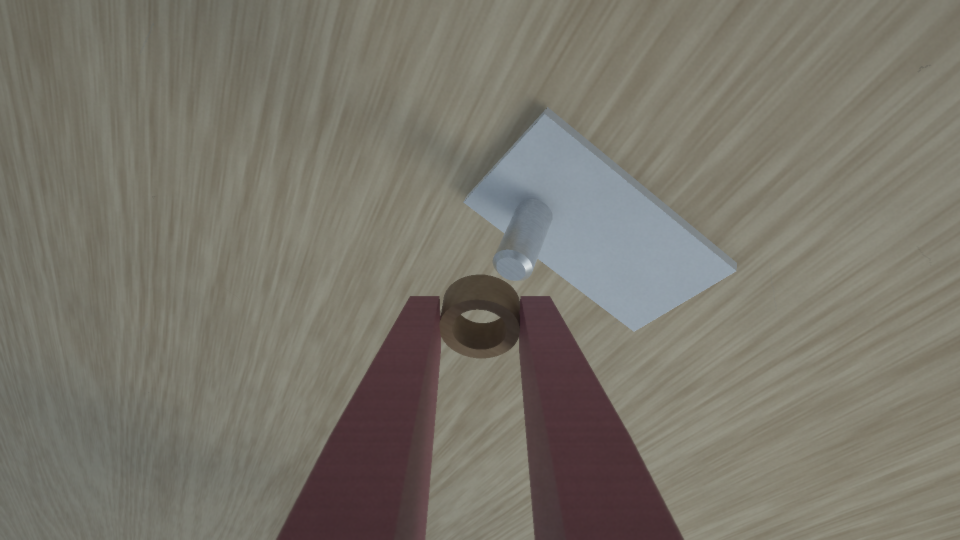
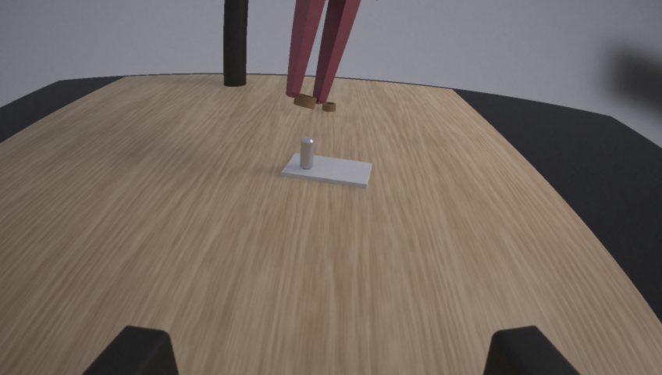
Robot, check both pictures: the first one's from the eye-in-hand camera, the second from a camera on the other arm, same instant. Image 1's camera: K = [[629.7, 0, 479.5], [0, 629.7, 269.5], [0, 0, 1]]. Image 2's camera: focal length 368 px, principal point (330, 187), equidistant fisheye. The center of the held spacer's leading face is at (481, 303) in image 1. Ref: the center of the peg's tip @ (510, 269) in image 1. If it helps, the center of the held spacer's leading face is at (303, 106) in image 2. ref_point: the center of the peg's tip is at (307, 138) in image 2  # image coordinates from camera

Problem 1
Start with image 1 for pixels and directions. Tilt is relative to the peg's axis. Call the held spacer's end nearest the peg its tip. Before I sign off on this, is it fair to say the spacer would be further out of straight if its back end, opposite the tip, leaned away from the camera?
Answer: No
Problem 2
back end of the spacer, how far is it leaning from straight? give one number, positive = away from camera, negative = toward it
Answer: -9°
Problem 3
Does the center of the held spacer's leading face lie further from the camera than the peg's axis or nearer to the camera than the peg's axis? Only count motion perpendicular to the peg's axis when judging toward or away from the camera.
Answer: nearer
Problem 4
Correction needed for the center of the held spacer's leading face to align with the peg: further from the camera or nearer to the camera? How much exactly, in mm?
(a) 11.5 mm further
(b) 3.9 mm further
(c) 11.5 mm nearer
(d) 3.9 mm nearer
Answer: a
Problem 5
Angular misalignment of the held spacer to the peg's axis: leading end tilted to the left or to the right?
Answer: left
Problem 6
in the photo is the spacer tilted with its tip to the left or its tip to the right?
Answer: left
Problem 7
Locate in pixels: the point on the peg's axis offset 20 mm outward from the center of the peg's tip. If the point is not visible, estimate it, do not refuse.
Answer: (490, 317)
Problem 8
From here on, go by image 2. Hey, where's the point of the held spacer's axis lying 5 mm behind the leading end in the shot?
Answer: (305, 100)
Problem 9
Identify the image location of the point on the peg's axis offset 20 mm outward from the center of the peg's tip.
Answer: (308, 117)
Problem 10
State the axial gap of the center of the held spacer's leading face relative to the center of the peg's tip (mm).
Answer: 26.7 mm
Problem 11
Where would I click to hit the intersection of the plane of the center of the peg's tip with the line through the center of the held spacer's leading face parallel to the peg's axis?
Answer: (302, 133)
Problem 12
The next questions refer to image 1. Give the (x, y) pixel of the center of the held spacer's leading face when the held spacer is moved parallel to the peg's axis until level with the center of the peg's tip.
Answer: (511, 237)
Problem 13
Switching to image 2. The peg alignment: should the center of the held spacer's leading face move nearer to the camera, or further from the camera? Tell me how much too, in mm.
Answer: nearer, 11.2 mm
